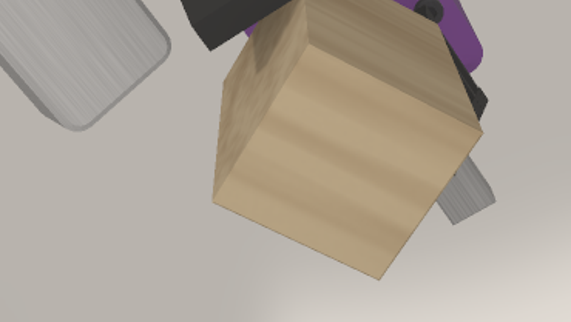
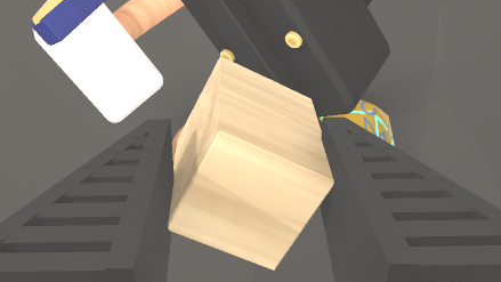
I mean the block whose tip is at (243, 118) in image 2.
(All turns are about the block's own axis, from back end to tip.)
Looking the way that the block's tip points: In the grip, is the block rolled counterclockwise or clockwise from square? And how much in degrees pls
Clockwise, 27°
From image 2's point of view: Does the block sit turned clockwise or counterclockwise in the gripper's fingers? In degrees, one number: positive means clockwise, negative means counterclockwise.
27
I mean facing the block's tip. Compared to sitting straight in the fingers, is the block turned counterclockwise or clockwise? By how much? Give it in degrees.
Counterclockwise, 27°
